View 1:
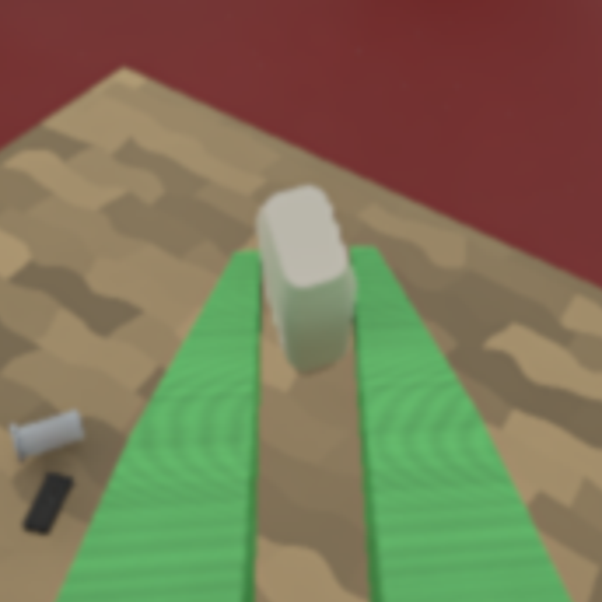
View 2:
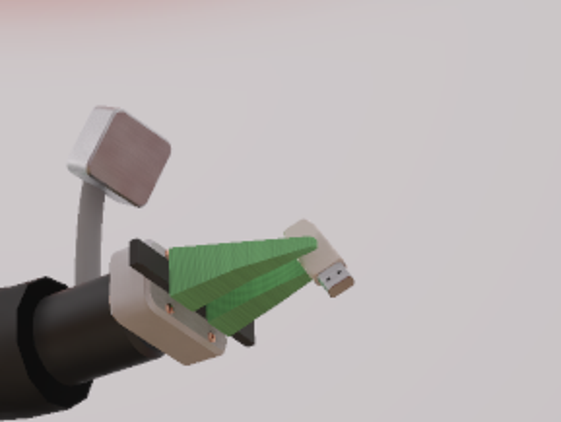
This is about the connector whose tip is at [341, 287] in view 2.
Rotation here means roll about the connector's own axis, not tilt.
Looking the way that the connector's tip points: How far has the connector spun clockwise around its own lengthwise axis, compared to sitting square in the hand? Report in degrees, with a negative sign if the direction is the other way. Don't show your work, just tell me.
-16
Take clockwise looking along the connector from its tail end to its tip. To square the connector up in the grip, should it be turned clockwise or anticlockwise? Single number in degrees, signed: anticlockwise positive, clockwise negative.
-16
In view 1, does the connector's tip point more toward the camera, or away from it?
Away
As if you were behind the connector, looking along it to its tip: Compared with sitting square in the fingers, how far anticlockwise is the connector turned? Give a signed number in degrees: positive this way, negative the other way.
16
